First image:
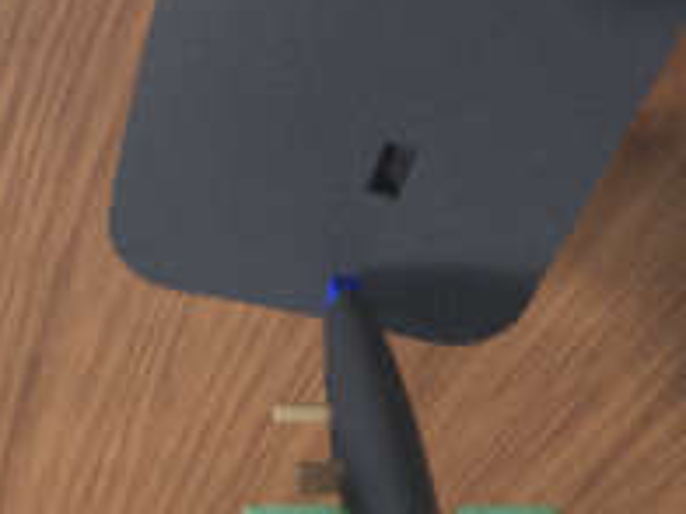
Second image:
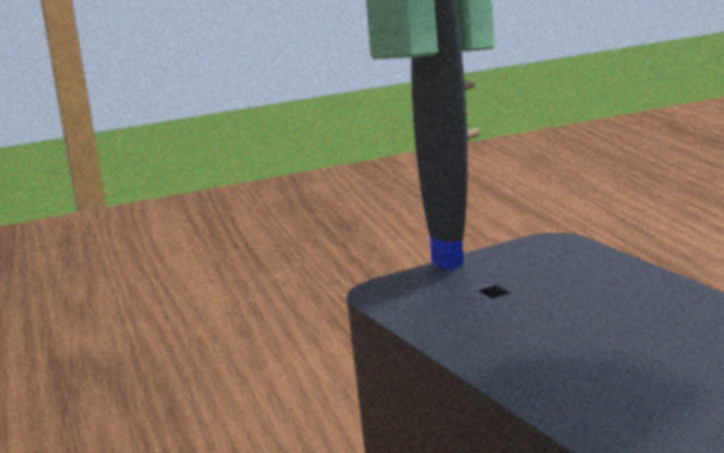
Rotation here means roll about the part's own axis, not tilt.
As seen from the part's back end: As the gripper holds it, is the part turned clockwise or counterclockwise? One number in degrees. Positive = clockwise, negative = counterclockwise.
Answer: 9
